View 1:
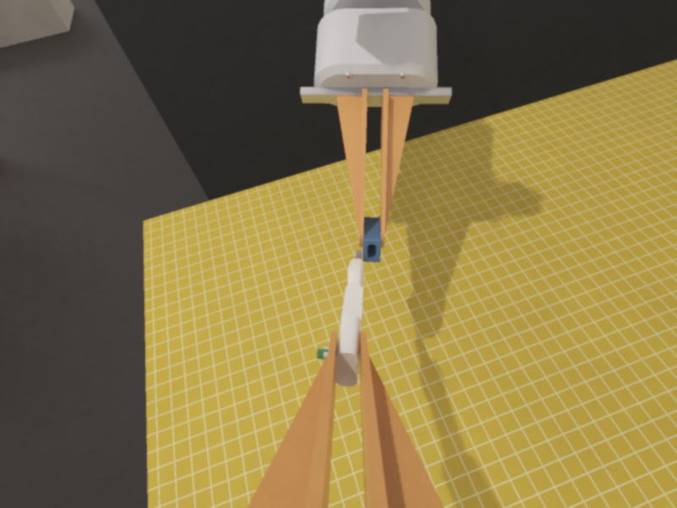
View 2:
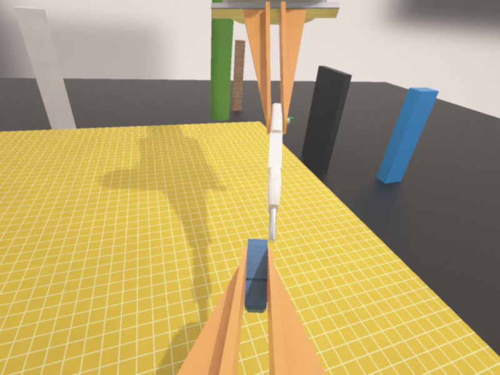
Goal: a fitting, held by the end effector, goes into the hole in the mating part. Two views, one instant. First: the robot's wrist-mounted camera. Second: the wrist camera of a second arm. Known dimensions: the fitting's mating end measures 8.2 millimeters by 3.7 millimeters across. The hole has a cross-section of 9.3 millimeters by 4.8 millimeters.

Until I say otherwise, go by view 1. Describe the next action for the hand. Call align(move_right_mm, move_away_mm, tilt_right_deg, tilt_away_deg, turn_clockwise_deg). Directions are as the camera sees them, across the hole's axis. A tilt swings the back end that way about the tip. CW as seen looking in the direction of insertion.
align(7.7, -1.8, 1, 5, 0)
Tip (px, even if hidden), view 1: (358, 256)
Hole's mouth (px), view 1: (371, 251)
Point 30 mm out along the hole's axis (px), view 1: (372, 280)
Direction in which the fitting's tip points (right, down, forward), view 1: [0.09, -0.40, 0.91]
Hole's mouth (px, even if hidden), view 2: (257, 243)
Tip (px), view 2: (271, 241)
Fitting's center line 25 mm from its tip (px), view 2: (273, 199)
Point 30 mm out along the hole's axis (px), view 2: (259, 195)
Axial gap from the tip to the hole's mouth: 2 mm
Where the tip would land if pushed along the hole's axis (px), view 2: (271, 245)
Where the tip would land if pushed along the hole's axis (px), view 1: (358, 254)
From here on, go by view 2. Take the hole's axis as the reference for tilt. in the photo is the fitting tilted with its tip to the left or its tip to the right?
left
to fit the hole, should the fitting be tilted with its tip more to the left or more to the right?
right
